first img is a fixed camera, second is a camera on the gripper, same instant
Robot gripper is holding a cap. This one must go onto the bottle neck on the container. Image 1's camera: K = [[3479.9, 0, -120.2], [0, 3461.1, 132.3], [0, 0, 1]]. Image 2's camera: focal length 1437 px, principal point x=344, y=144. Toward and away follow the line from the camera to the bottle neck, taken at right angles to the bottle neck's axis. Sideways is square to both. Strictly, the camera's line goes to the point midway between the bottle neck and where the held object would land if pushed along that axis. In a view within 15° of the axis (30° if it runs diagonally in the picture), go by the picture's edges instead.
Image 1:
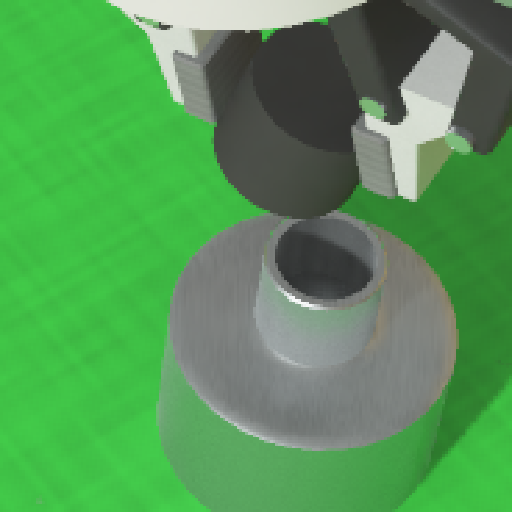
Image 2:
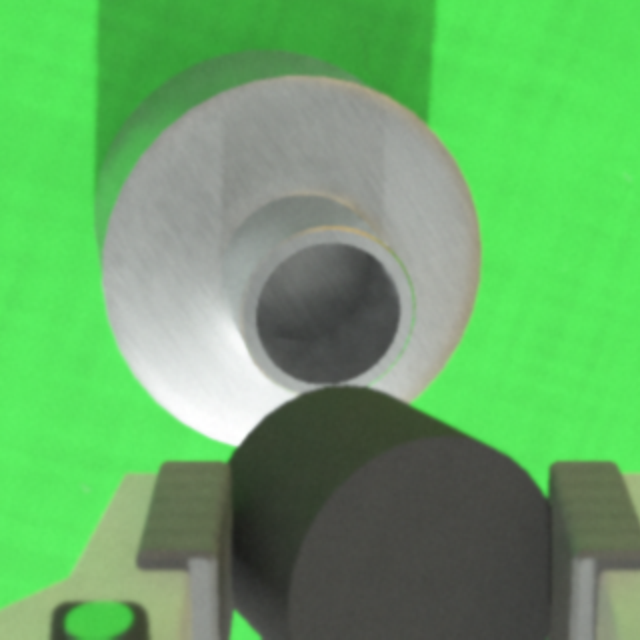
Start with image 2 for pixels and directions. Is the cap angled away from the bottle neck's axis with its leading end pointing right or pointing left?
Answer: Left

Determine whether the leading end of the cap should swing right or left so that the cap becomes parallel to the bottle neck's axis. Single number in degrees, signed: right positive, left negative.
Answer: +13

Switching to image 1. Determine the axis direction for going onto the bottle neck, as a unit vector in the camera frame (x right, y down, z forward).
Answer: [0.00, 0.59, 0.81]

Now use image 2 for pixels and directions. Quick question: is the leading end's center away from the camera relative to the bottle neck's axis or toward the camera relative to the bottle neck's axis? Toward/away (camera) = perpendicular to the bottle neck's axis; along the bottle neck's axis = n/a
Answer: Away

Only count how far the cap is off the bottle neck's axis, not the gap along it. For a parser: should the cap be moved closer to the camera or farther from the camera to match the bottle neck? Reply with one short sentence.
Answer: It should be moved closer to the camera.

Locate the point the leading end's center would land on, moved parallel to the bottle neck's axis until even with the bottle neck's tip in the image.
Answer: x=275, y=390

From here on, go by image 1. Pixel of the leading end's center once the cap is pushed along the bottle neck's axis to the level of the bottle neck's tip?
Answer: x=266, y=273

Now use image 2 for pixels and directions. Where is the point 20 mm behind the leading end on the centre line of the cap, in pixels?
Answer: x=429, y=586

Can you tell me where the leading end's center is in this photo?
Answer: x=333, y=515

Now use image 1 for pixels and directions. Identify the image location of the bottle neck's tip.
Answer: x=326, y=257

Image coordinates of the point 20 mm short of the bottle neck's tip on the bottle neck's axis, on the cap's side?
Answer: x=338, y=191

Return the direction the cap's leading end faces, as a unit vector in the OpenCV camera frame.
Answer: [-0.23, 0.54, 0.81]

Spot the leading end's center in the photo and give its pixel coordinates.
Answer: x=286, y=154

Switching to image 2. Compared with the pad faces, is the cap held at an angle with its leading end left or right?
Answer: Left

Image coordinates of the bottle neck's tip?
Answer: x=329, y=314

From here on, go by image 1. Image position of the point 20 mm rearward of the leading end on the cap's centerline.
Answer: x=326, y=88
